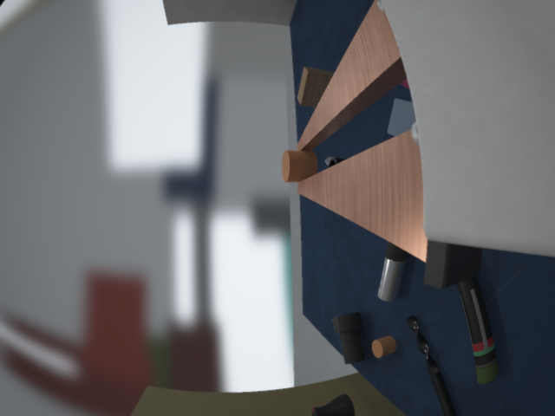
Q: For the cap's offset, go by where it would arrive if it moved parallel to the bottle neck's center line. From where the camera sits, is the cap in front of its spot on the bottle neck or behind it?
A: in front
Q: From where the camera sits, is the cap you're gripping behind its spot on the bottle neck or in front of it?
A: In front
